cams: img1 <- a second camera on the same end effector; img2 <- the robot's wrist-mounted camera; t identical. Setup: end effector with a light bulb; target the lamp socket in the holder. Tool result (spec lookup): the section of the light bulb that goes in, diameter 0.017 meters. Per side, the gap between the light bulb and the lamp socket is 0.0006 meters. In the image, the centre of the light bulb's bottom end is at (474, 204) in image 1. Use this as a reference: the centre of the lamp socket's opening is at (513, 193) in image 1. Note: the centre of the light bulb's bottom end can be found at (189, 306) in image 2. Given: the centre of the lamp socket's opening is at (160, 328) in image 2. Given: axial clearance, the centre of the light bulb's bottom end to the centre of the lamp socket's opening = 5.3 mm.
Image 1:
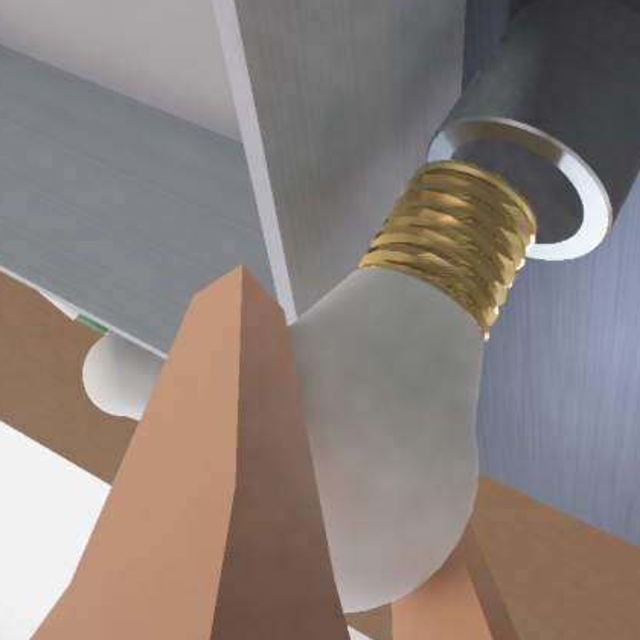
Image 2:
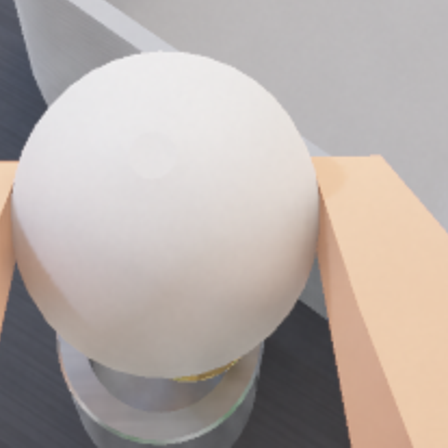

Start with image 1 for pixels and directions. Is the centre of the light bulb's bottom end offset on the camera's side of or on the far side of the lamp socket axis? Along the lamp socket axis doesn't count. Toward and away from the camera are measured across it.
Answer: camera's side
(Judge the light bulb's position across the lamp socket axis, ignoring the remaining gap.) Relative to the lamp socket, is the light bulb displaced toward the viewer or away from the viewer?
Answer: Toward the viewer
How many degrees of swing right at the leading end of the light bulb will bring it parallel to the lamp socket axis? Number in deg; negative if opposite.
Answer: 2.6
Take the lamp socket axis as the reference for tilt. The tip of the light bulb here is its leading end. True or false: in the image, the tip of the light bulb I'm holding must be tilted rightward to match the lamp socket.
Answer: True
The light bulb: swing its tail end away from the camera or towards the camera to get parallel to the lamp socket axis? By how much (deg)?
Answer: towards, 2.0 degrees
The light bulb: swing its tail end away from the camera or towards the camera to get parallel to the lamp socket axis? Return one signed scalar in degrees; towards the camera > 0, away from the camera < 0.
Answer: 2.0
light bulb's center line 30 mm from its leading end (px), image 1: (360, 414)
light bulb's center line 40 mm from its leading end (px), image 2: (161, 192)
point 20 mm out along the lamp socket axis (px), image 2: (155, 282)
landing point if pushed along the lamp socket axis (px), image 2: (189, 318)
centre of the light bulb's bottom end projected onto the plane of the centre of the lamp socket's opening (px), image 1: (492, 174)
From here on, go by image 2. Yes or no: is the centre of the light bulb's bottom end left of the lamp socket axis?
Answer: no
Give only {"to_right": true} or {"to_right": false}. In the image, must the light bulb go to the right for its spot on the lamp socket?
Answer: {"to_right": false}
